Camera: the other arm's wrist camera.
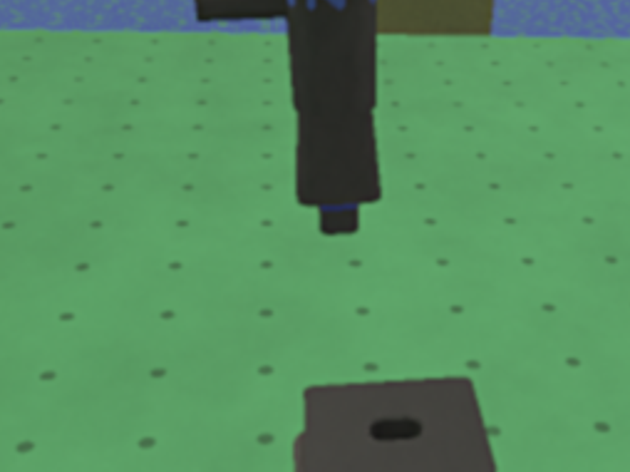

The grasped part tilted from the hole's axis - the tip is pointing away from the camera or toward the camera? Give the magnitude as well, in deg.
0°
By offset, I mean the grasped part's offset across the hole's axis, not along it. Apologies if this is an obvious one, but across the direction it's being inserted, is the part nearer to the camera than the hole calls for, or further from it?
further
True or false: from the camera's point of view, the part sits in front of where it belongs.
False
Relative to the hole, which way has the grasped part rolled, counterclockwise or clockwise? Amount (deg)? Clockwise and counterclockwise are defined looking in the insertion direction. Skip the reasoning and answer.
Counterclockwise, 2°
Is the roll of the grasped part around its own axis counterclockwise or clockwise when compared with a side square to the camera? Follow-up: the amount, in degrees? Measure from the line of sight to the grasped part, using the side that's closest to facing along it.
Counterclockwise, 4°
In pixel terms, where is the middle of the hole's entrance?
(395, 427)
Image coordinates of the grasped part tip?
(339, 230)
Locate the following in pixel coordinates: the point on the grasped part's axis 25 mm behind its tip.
(331, 24)
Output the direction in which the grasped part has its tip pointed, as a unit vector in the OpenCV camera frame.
[0.00, 0.84, 0.54]
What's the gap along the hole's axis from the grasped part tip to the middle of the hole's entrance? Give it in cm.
0.86 cm
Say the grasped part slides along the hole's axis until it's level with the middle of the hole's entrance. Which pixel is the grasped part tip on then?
(341, 290)
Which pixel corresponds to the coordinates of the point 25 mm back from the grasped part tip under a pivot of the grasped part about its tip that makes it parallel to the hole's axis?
(331, 24)
